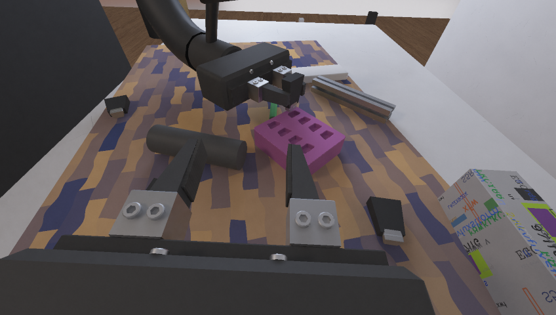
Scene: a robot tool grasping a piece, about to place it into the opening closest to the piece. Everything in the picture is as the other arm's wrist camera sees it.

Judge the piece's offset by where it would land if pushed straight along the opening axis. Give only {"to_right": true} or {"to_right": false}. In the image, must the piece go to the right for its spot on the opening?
{"to_right": true}
